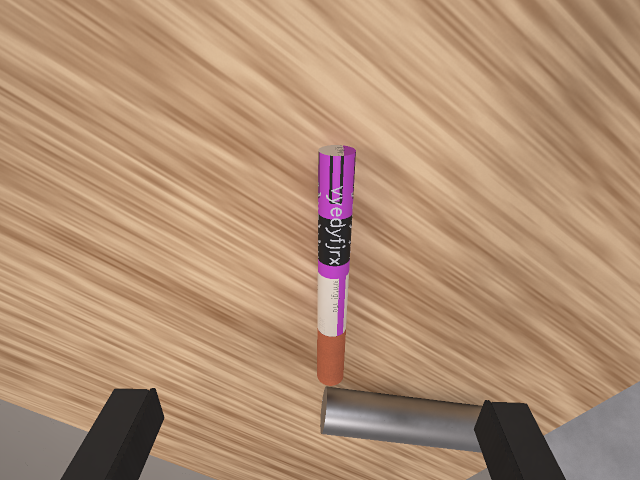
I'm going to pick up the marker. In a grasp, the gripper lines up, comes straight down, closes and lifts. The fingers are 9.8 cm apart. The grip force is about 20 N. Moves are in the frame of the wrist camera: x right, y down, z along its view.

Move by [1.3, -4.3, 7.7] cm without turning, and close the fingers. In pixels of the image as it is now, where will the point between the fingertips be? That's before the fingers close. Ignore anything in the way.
[345, 256]

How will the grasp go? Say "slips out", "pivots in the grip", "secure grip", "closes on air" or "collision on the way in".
secure grip

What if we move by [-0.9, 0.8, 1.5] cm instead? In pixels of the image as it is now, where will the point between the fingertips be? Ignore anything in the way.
[292, 410]

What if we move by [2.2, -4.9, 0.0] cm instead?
[389, 248]

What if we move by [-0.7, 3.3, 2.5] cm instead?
[300, 465]

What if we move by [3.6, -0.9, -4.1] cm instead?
[499, 460]
